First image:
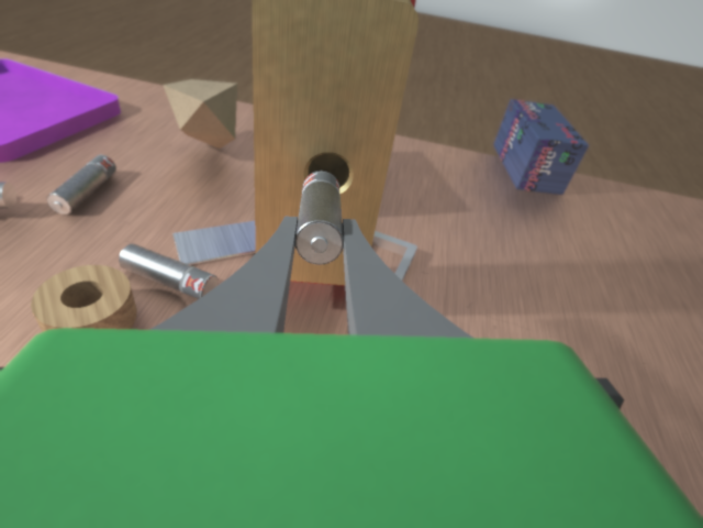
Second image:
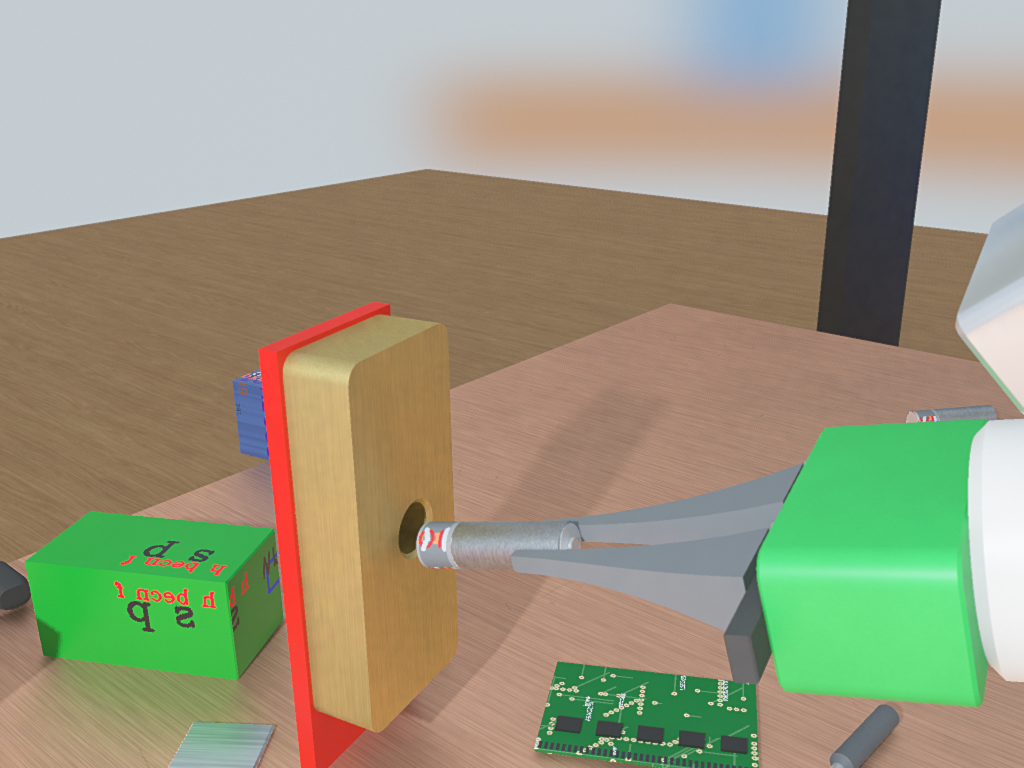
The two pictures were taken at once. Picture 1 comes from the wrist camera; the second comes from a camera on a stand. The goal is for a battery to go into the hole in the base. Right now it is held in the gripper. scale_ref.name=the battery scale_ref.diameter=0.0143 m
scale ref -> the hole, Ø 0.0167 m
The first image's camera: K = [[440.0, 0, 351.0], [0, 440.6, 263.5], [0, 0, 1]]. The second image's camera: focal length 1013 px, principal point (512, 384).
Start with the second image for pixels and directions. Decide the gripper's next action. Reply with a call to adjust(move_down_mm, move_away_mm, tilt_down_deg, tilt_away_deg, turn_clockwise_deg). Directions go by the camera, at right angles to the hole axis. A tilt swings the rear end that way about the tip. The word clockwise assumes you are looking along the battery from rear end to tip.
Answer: adjust(-3.8, 0.5, 11, 8, 0)
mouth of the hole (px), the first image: (328, 174)
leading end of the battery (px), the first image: (321, 188)
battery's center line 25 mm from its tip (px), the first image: (320, 212)
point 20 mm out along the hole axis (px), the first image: (327, 203)
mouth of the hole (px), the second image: (416, 528)
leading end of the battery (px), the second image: (429, 544)
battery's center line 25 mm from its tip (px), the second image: (497, 545)
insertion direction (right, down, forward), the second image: [-0.88, -0.15, 0.44]
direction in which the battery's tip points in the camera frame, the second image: [-0.85, 0.08, 0.51]
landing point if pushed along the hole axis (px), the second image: (412, 540)
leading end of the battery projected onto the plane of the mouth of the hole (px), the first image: (321, 180)

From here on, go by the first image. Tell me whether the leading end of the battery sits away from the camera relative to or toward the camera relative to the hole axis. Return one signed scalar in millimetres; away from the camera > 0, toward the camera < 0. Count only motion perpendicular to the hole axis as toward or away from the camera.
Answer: 3

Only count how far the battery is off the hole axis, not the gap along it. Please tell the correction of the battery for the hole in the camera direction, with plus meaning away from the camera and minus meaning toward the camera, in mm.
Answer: -3 mm

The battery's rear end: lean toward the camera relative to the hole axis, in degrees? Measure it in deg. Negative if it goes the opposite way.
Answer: 13.7
